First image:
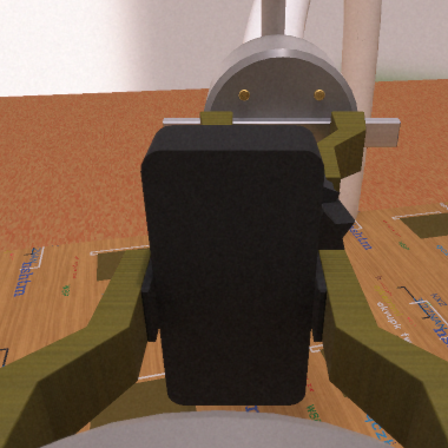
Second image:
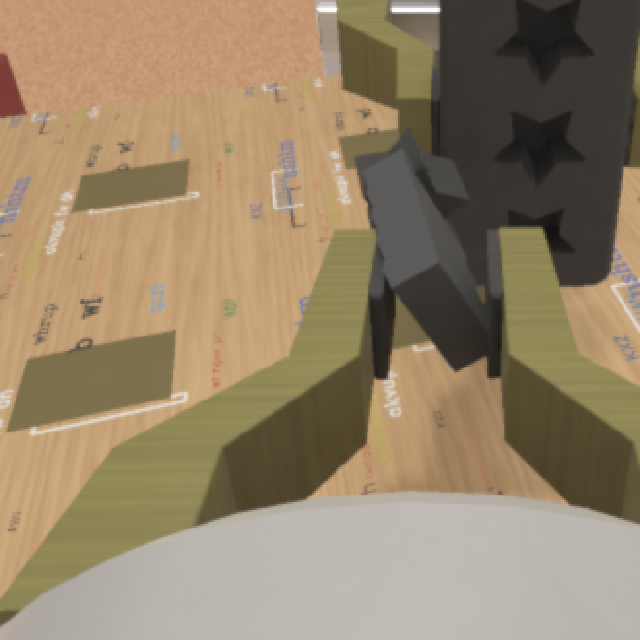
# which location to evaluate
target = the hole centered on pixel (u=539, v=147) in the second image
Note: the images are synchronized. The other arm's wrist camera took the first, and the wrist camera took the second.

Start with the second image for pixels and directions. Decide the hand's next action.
Swing the gripped fitting's tail end 12.6 degrees to the left, pivoting on its tip. Roll it 26.5 degrees clockwise, as seen from its tail end. Move the gripped fitting 27.4 mm to the right and 1.9 mm away from the viewer. Then guide it straight in.
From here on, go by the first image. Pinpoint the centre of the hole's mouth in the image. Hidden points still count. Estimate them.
[232, 263]
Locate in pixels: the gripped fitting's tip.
[326, 238]
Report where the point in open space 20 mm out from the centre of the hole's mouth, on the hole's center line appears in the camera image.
[234, 224]
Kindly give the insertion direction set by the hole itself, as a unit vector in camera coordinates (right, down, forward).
[0.00, 0.47, -0.88]
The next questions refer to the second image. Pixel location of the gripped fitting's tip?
[401, 171]
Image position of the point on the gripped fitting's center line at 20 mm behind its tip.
[419, 230]
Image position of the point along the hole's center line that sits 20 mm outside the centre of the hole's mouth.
[549, 201]
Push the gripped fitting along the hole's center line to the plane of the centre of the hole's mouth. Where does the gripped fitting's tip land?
[405, 143]
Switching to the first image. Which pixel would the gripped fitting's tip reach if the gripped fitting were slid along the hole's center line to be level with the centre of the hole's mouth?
[332, 260]
